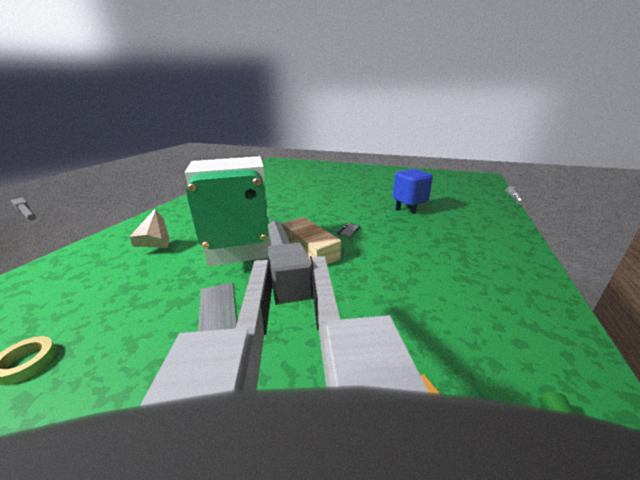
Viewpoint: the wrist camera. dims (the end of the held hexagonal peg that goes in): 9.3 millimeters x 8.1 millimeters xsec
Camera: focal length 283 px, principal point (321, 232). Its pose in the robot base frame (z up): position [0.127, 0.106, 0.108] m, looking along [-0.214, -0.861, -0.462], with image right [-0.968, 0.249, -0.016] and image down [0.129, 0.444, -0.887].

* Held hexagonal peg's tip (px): (274, 227)
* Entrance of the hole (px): (250, 194)
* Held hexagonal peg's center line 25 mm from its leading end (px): (277, 237)
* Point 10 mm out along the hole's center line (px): (250, 198)
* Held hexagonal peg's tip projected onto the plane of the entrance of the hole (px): (265, 191)
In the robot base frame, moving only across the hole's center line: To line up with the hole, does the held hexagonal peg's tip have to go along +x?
Yes
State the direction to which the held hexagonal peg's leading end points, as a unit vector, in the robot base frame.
[-0.01, -0.97, -0.23]
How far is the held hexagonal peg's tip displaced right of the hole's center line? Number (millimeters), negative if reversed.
13
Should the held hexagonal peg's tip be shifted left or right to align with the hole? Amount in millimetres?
13 mm left
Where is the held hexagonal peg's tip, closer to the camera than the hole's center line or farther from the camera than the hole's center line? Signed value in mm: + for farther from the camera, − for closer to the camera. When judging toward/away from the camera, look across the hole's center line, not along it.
-1
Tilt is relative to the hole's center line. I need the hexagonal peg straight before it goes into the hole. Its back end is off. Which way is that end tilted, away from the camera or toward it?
Toward the camera.
